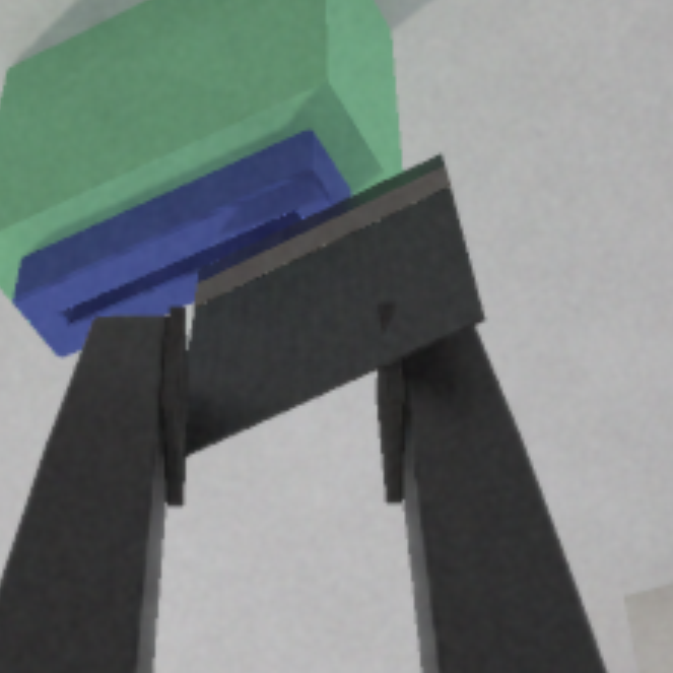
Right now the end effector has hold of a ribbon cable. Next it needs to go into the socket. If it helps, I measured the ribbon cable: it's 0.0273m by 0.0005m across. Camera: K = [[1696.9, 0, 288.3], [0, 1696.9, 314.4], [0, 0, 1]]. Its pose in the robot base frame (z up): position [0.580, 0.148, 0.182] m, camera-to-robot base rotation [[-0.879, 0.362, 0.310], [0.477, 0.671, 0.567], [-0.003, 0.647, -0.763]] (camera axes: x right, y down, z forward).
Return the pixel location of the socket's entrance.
x=179, y=269
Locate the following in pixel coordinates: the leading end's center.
x=319, y=213
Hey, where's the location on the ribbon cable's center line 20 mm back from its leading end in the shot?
x=322, y=289
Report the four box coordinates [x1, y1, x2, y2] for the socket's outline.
[60, 211, 304, 325]
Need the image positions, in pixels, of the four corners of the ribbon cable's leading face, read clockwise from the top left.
x=204, y=266, x=435, y=156, x=437, y=160, x=206, y=270
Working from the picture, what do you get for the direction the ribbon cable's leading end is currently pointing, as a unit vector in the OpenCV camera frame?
[0.00, -0.39, 0.92]
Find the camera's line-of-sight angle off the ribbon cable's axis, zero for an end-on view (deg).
20
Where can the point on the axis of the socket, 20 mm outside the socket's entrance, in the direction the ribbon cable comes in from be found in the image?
x=168, y=400
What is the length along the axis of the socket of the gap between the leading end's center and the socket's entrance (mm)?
2.0
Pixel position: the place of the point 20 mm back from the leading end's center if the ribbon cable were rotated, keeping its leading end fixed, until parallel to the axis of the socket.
x=322, y=345
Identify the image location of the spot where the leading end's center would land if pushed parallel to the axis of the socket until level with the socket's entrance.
x=319, y=202
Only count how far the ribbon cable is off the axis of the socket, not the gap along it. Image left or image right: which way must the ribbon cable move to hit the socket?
Image left
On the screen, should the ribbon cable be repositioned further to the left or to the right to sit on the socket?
It should be repositioned further to the left.
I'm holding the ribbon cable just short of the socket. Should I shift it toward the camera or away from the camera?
I should shift it away from the camera.
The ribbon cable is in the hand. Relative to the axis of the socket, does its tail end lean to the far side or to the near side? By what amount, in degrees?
17 degrees to the near side
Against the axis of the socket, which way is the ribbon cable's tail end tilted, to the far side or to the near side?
Near side
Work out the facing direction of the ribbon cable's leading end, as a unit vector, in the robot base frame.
[0.14, 0.26, -0.96]
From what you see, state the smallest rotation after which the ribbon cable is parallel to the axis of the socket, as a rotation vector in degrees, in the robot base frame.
[-15, 8, 0]
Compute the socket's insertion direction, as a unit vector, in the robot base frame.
[0.00, 0.00, -1.00]
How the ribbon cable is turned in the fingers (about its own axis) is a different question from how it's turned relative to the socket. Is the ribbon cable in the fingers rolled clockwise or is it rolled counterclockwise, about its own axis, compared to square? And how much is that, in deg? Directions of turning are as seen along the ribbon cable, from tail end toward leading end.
26 degrees counterclockwise
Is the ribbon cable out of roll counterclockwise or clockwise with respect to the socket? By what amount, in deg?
1 degree clockwise
